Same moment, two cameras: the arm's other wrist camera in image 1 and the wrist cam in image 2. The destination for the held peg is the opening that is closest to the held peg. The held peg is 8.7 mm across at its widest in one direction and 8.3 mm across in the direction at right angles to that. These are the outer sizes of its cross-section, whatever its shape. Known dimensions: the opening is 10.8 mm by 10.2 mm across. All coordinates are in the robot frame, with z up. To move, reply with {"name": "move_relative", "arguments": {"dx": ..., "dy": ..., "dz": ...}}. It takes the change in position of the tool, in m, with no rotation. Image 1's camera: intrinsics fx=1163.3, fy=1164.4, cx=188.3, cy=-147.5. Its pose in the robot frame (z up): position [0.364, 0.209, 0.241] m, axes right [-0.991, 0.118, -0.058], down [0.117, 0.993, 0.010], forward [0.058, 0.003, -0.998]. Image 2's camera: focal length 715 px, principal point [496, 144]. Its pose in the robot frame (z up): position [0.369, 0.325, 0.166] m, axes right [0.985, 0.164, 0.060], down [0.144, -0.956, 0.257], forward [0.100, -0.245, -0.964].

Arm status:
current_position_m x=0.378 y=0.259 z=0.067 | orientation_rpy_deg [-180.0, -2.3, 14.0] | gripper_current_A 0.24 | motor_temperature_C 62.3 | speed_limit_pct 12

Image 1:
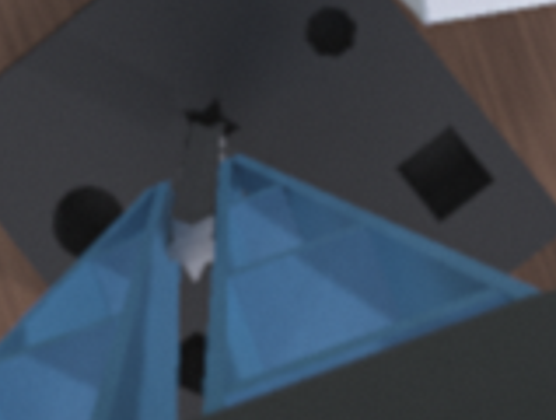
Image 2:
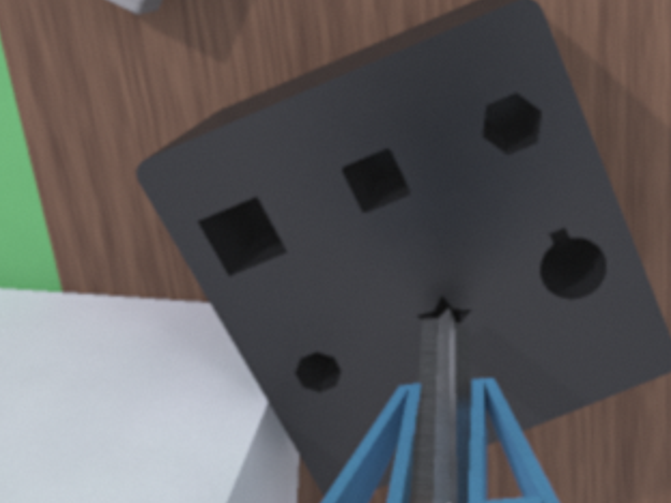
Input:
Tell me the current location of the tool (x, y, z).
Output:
x=0.378 y=0.259 z=0.067
